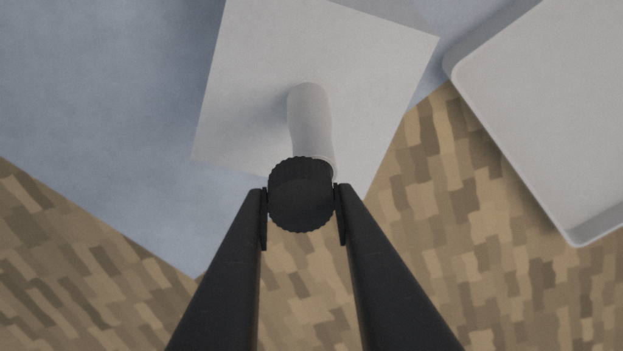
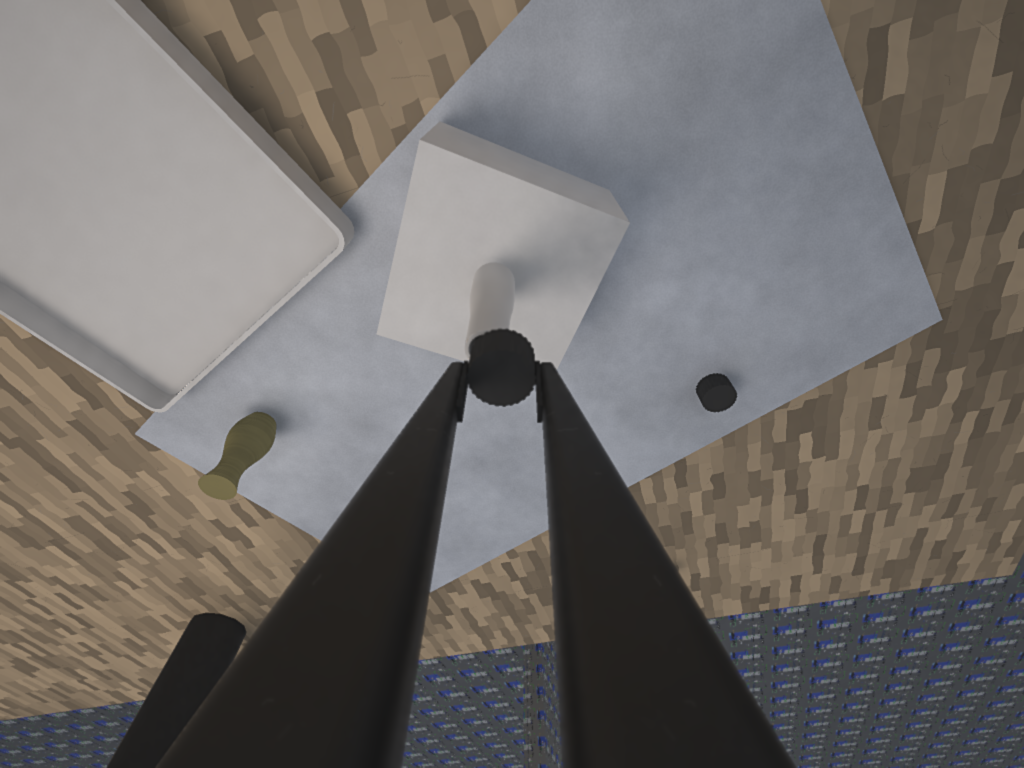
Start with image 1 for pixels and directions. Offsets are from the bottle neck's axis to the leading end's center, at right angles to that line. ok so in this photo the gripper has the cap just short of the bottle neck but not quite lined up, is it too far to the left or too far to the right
too far to the left

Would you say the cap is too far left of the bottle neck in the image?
Yes

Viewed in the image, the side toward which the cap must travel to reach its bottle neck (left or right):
Right
